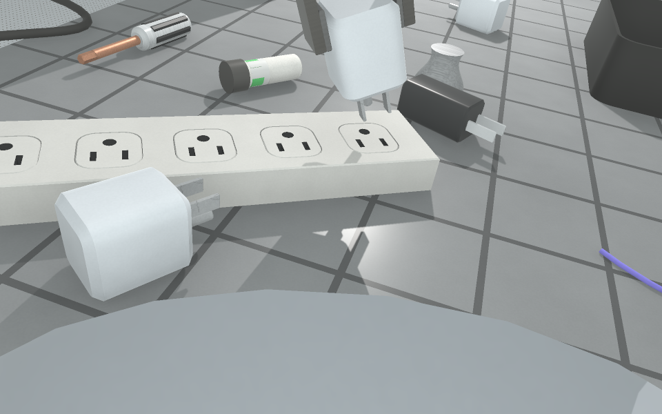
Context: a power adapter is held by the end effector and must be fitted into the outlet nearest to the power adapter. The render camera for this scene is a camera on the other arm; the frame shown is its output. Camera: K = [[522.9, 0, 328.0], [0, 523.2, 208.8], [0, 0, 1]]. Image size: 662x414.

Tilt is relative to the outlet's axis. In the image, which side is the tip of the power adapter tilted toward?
Right

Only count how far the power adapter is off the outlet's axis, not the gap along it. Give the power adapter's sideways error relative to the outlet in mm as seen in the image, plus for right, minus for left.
-0.9 mm

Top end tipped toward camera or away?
toward

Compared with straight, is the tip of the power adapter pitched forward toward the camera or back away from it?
The tip is pitched back away from the camera.

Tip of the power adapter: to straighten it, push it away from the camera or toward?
Toward
